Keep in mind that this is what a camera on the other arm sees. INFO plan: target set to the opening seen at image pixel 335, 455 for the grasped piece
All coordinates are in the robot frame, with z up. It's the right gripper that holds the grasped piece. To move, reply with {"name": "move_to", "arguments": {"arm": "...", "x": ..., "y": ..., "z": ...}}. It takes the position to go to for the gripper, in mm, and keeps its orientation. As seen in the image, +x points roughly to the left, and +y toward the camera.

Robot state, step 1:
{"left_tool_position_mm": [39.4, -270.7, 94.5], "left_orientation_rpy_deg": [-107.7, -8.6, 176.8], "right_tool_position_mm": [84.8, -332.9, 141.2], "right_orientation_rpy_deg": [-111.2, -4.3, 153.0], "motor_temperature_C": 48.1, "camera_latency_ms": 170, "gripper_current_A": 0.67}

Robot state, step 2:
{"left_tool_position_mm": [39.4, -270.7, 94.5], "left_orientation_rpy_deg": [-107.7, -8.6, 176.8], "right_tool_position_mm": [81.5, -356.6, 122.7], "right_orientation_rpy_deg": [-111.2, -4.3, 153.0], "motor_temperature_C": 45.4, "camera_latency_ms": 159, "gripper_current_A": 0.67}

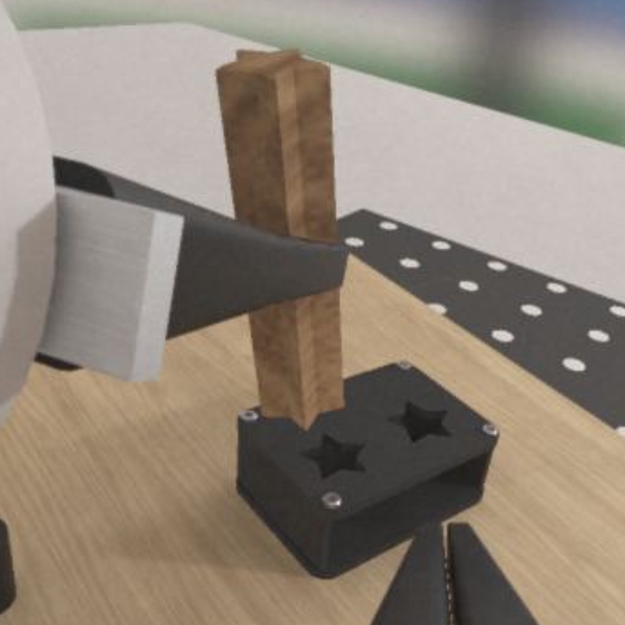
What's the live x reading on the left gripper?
39.4

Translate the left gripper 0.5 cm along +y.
{"name": "move_to", "arguments": {"arm": "left", "x": 39.4, "y": -265.7, "z": 94.5}}
